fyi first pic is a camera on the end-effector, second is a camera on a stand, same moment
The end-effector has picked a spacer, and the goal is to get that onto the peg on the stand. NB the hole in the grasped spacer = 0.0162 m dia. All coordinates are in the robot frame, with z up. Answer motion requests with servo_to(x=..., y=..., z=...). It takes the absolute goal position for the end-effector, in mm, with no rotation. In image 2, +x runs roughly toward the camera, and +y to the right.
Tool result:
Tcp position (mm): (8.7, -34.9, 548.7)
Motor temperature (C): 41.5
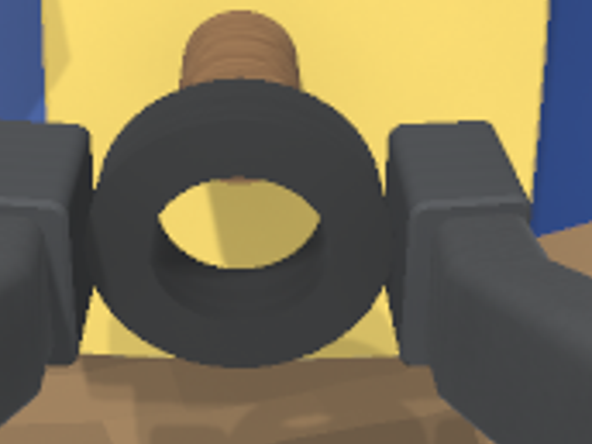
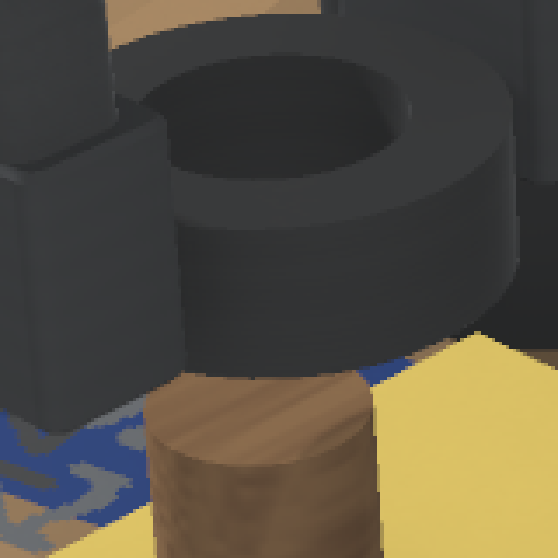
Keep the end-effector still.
servo_to(x=8.7, y=-34.9, z=548.7)

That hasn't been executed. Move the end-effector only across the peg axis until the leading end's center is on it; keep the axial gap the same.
servo_to(x=6.6, y=-37.0, z=548.7)
